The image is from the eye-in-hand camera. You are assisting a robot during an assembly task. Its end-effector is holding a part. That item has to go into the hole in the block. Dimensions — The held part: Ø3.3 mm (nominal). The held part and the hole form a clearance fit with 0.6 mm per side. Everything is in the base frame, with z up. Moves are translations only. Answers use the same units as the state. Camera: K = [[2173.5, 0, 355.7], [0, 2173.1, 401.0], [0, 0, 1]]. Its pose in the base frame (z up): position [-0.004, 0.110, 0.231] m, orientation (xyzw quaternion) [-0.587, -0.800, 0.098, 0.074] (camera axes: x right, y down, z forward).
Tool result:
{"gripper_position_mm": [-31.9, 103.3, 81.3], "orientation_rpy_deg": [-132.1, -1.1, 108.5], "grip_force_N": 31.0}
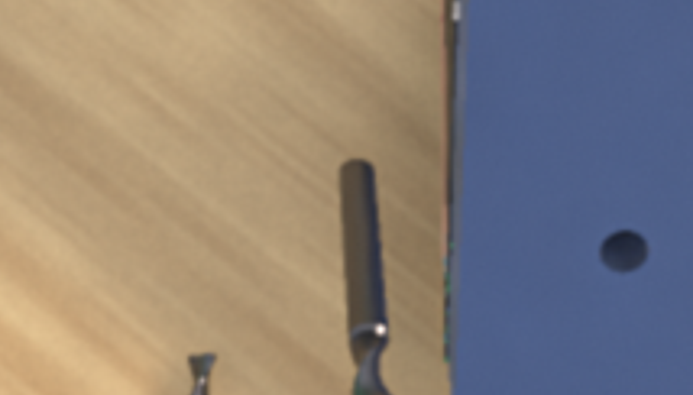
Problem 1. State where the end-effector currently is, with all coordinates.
[-31.9, 103.3, 81.3]

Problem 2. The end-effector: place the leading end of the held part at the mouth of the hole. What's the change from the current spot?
[-2.7, 24.4, -7.6]

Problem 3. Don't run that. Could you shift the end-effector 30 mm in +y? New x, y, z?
[-31.9, 133.3, 81.3]

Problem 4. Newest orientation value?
[-132.1, -1.1, 108.5]
